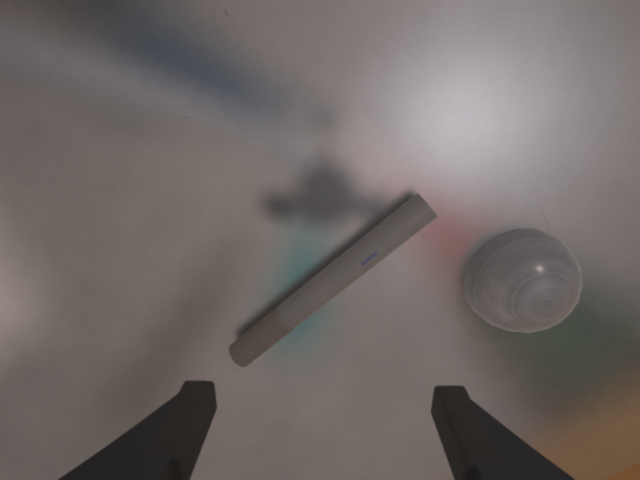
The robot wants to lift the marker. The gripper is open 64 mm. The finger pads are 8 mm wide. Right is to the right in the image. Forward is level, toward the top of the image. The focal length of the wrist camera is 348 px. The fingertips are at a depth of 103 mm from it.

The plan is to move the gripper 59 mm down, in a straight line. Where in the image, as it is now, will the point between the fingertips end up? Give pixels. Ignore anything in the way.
(324, 299)

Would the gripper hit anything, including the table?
No

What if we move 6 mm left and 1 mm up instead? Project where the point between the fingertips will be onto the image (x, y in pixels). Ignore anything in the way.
(303, 400)

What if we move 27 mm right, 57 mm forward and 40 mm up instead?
(524, 283)
